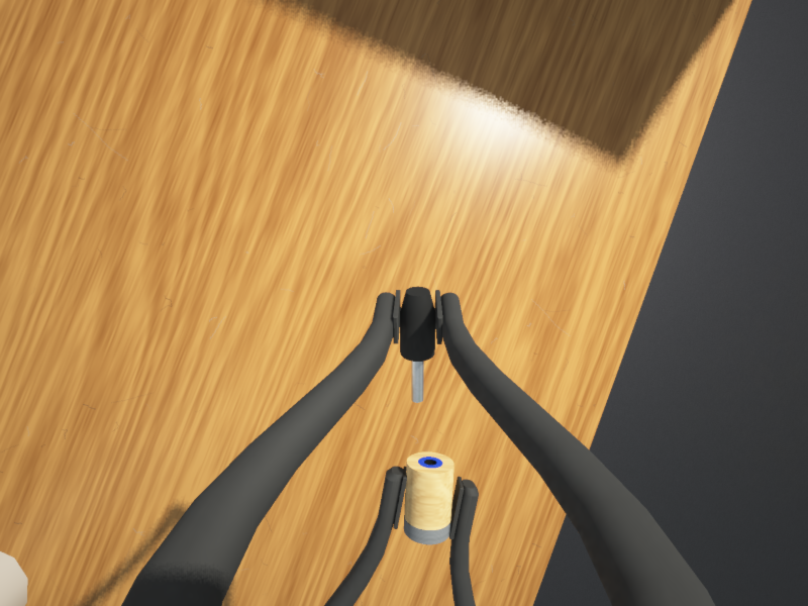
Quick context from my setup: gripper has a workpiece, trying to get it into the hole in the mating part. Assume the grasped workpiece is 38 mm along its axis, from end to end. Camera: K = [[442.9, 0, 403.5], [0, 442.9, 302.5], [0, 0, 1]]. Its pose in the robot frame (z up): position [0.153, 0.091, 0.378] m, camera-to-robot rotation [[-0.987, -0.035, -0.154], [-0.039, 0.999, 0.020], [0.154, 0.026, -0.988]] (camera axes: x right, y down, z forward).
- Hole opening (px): (430,462)
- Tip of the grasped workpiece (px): (417,400)
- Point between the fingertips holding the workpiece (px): (417,302)
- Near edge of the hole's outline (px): (430,465)
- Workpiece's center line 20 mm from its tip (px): (417,346)
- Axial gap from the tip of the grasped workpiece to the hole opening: 22.3 mm
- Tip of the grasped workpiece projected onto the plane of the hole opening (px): (414,466)
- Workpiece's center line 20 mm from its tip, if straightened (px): (420,338)

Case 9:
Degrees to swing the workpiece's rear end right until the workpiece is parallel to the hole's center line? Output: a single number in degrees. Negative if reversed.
2

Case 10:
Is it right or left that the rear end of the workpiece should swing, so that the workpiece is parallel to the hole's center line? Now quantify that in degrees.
2° right

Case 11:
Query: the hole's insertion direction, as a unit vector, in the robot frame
[-0.01, 1.00, -0.08]

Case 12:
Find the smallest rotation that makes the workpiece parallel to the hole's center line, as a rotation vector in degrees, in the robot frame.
[19, 0, -6]

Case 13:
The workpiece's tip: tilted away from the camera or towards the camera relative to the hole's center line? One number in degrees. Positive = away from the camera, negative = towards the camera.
19

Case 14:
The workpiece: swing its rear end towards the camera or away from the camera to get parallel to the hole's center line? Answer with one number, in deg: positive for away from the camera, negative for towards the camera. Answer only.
19

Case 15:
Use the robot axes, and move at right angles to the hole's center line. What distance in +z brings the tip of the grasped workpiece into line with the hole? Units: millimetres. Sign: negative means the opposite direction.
-2.8

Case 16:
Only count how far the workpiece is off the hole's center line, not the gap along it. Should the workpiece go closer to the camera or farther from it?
Farther

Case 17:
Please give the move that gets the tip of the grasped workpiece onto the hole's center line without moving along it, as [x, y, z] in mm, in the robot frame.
[-6.0, -0.3, -2.8]

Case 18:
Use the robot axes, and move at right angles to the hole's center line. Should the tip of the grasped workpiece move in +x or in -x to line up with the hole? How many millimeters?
6.0 mm -x
